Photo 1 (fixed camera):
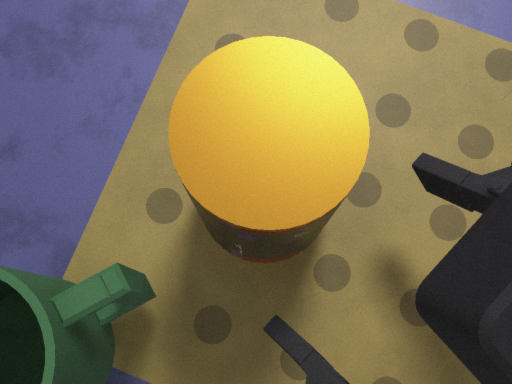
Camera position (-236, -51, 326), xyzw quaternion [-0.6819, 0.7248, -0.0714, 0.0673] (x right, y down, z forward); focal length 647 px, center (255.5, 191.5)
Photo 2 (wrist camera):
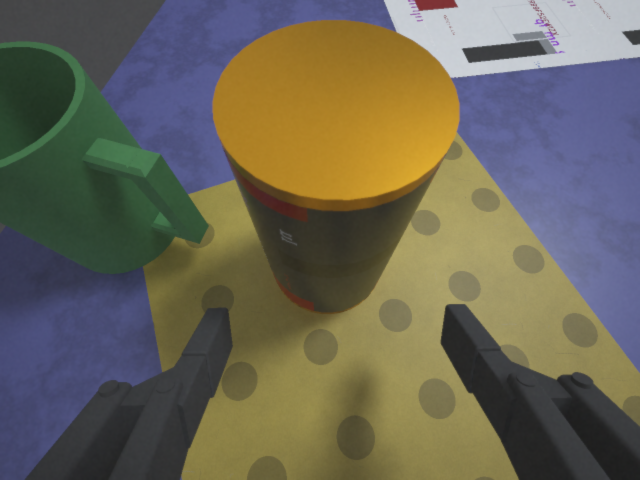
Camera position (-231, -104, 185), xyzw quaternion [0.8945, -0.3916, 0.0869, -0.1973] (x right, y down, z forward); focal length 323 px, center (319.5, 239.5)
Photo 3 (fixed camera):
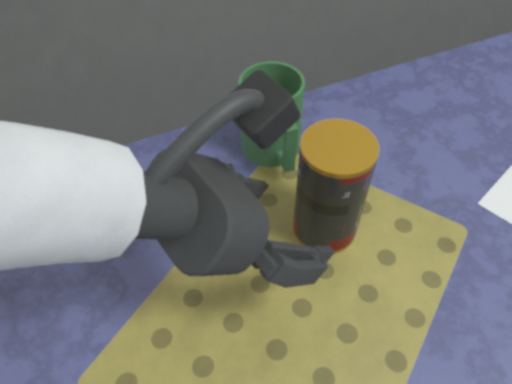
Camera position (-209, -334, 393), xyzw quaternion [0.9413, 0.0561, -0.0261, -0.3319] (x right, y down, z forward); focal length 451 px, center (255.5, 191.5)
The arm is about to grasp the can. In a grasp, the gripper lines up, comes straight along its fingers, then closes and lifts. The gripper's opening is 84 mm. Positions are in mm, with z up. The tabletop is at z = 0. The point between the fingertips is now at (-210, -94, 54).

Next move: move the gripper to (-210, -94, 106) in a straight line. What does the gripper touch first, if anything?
Nothing
